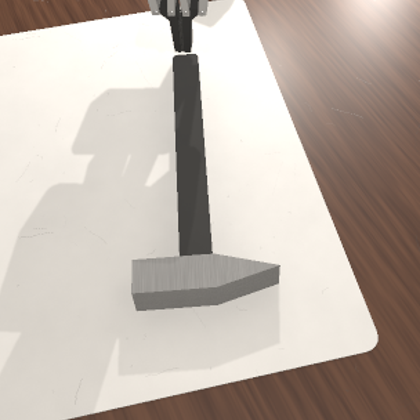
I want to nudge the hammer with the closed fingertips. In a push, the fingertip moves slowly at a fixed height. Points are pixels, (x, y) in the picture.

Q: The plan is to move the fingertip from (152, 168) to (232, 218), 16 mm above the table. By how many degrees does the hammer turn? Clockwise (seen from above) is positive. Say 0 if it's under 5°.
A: 44
